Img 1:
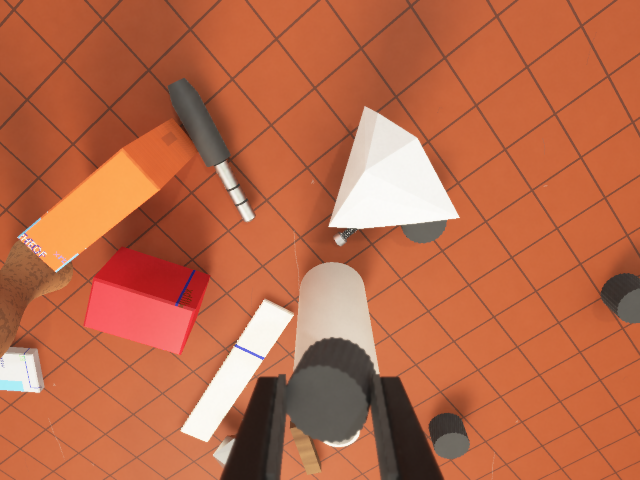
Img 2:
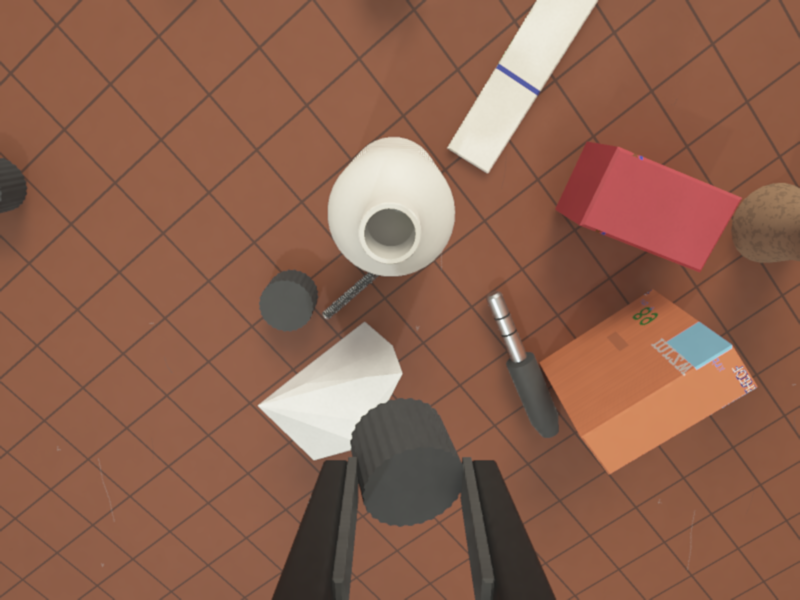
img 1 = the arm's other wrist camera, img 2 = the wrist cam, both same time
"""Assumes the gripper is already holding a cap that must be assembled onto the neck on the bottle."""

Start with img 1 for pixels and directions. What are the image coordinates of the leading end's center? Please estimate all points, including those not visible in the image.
(337,372)
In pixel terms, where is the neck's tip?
(338,432)
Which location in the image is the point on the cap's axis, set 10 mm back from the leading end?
(329,393)
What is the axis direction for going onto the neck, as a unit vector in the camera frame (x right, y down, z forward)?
[0.00, -0.41, 0.91]
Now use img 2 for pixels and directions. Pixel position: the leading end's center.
(397,436)
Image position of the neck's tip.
(389,234)
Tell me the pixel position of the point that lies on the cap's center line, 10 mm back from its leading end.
(408,470)
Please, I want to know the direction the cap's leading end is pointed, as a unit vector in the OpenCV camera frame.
[-0.23, -0.45, 0.86]
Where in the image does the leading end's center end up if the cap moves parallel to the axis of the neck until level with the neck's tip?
(397,396)
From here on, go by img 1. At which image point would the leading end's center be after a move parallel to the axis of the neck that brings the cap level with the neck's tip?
(335,332)
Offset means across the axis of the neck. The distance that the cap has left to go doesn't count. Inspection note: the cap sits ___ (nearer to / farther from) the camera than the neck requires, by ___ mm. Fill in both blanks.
Nearer to, 39.3 mm
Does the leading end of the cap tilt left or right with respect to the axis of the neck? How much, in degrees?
right, 13 deg
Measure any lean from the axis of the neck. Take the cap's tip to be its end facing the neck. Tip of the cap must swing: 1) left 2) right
1
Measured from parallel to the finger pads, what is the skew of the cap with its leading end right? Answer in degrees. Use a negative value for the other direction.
13
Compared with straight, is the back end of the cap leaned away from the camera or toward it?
Toward the camera
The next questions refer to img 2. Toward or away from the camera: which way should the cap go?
Toward the camera
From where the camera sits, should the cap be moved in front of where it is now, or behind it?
in front
